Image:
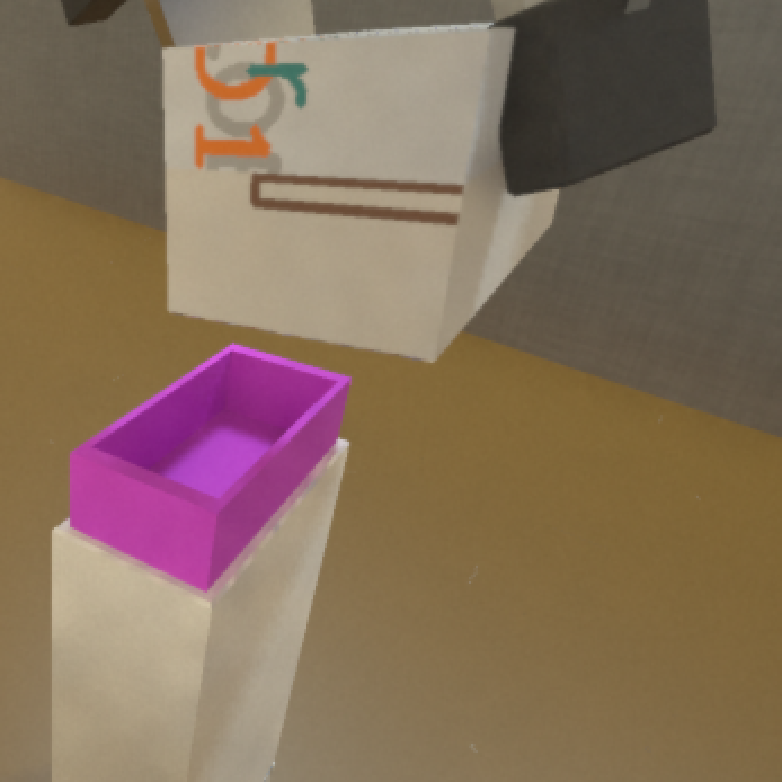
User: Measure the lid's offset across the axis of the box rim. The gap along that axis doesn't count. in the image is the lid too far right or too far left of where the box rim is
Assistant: too far right

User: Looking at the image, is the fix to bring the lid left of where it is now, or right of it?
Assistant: The fix is to bring it left.

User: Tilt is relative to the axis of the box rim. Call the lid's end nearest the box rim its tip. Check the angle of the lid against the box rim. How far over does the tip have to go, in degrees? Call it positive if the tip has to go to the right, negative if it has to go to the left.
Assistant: -6°

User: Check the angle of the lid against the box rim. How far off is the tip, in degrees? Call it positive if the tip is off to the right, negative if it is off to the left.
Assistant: +6°

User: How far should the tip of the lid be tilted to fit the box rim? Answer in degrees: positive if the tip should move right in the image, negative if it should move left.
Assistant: -6°

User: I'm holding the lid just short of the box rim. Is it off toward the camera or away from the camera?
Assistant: It's off toward the camera.
